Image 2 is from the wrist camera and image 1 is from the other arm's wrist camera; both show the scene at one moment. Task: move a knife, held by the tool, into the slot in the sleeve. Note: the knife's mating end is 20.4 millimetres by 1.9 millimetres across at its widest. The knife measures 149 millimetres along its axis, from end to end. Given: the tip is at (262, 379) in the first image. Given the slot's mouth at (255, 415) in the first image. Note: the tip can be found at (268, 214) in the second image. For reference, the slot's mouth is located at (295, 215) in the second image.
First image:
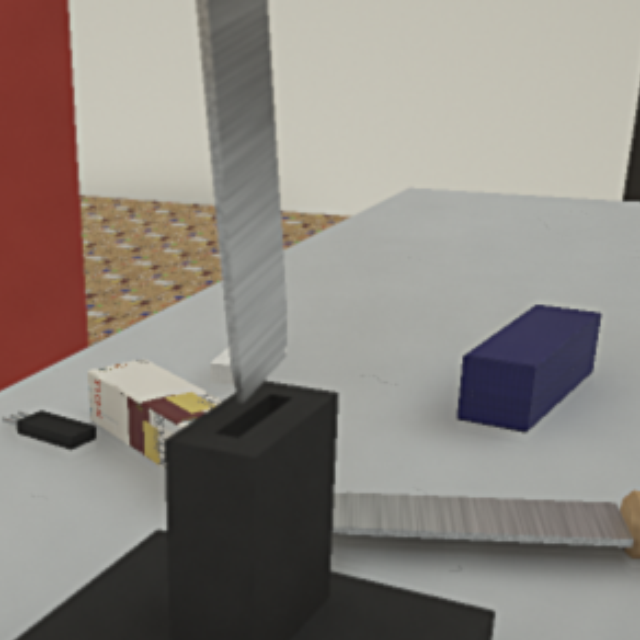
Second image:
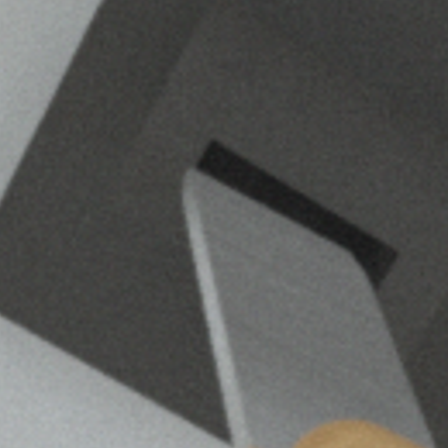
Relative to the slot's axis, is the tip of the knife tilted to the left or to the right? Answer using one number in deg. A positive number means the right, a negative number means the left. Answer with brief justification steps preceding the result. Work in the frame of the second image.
Tip at (268, 214)
50 mm back along its center line: (324, 394)
If it were straight, that would be at (234, 342)
The difference has a component of 86.8 px to the right
At about 11.66 px/mm, that's 86.8 / 11.66 = 7.4 mm
Its back end leans asin(7.4 / 50) = 9° that way, so its tip points to the left
So: -9

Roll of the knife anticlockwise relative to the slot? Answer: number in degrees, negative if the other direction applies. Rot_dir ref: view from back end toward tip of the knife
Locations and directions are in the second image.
+1

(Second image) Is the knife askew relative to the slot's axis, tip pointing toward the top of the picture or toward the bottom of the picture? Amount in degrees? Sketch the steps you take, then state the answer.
Tip at (268, 214)
50 mm back along its center line: (324, 394)
If it were straight, that would be at (234, 342)
The difference has a component of 55.2 px toward the bottom of the picture
At about 11.44 px/mm, that's 55.2 / 11.44 = 4.8 mm
Its back end leans asin(4.8 / 50) = 6° that way, so its tip points toward the top of the picture
So: 6° up

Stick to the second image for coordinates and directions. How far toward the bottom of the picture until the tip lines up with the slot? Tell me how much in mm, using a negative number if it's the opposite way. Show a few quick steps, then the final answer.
Tip at (268, 214), slot at (295, 215)
Gap along the axis ≈ 6.2 mm
Pushed straight in, it lands at (271, 201)
Its miss has a component of 14.6 px toward the top of the picture
Scale that way ≈ 9.42 px/mm
Offset = 14.6 / 9.42 = 1.5 mm
So: +1.5

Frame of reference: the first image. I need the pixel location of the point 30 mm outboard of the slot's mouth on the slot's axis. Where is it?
(257, 255)

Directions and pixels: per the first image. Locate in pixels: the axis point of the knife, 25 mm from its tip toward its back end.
(252, 252)

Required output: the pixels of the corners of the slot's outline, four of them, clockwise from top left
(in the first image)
(214, 433), (270, 394), (293, 397), (238, 438)

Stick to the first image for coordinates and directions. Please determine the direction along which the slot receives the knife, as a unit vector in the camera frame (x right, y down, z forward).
[0.04, 0.89, 0.46]

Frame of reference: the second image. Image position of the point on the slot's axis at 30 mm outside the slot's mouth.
(281, 284)

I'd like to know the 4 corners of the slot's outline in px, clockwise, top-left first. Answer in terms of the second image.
(211, 137), (400, 252), (377, 291), (189, 178)

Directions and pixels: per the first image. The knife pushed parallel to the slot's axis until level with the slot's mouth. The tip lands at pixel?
(262, 410)

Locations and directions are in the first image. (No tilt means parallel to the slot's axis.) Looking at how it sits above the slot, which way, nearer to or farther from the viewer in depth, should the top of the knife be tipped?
Away from the viewer

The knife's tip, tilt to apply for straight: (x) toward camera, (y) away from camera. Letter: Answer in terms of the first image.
x
